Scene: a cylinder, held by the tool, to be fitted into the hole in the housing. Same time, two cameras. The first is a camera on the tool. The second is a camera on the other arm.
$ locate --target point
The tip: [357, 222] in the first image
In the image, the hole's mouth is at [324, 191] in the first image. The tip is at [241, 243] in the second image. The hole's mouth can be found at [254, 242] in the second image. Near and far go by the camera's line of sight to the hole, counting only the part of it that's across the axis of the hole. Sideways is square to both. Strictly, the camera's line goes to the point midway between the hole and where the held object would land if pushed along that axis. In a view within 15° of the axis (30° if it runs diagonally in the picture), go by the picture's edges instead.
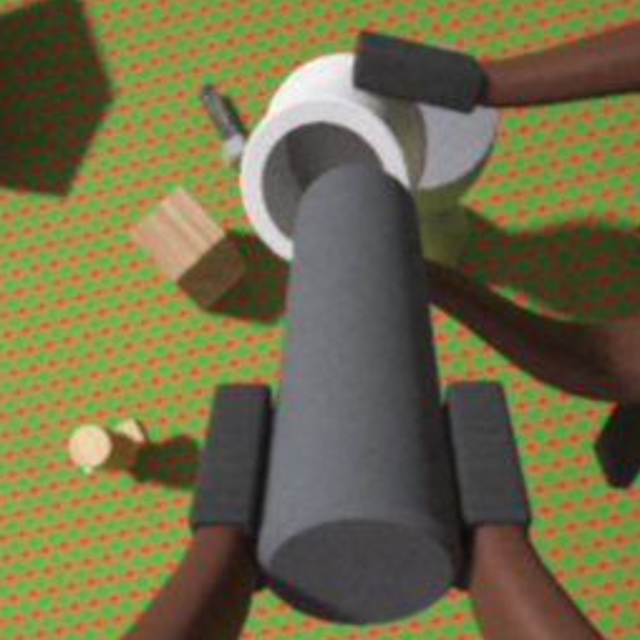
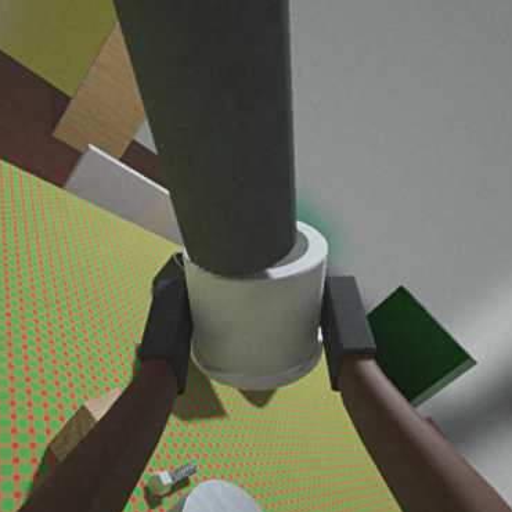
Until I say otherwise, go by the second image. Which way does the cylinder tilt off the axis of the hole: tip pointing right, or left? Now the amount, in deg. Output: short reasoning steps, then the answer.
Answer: Tip at [241, 243]
30 mm back along its center line: [210, 48]
If it were straight, that would be at [232, 41]
The difference has a component of 21.3 px left
At about 7.63 px/mm, that's 21.3 / 7.63 = 2.8 mm
Its tail end leans asin(2.8 / 30) = 5° that way, so its tip points right
Answer: right, 5 degrees
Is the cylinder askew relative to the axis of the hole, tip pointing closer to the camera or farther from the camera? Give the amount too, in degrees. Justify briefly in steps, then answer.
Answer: If it were straight, the cylinder would be seen about 64° from end-on
It's seen about 55° from end-on
Its tail end leans 64 - 55 = 9° closer to the camera, so its tip points farther from the camera
Answer: farther, 9 degrees
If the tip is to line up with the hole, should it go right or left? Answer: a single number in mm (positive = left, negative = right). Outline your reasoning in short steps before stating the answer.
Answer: Tip at [241, 243], hole at [254, 242]
Gap along the axis ≈ 3.2 mm
Pushed straight in, it lands at [242, 258]
Its miss has a component of 12.7 px left
Scale that way ≈ 5.15 px/mm
Offset = 12.7 / 5.15 = 2.5 mm
Answer: -2.5
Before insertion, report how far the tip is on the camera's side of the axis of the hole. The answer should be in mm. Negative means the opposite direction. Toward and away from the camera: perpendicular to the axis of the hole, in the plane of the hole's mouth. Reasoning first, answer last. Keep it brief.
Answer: The second image: tip at [241, 243], hole at [254, 242]
The first image: tip at [357, 222], hole at [324, 191]
Let g be the gap along the axis, d the offset away from the second image's camera, and s the offset to the right in the second image
s ≈ -2.5 mm
In the second image it looks -0.1 mm out along the axis: 0.9 g + 0.44 d + 0.01 s = -0.1
In the first image it looks 7.0 mm across the axis (right is positive): -0.96 d - 0.28 s = 7.0
Solving: g = 3.1 mm, d = -6.6 mm
Answer: 6.6
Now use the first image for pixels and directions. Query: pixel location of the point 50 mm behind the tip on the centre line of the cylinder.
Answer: [358, 426]
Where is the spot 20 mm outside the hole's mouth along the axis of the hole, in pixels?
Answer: [302, 237]
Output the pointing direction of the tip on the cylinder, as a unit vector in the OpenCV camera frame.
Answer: [0.01, -0.73, 0.68]
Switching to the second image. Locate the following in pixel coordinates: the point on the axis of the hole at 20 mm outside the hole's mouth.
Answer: [252, 135]
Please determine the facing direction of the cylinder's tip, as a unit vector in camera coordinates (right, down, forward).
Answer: [0.11, 0.69, 0.72]
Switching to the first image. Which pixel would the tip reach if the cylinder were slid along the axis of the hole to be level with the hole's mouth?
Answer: [359, 215]
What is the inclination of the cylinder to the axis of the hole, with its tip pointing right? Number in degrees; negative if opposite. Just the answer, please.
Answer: -10
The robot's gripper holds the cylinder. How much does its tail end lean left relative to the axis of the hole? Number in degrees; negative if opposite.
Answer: -10
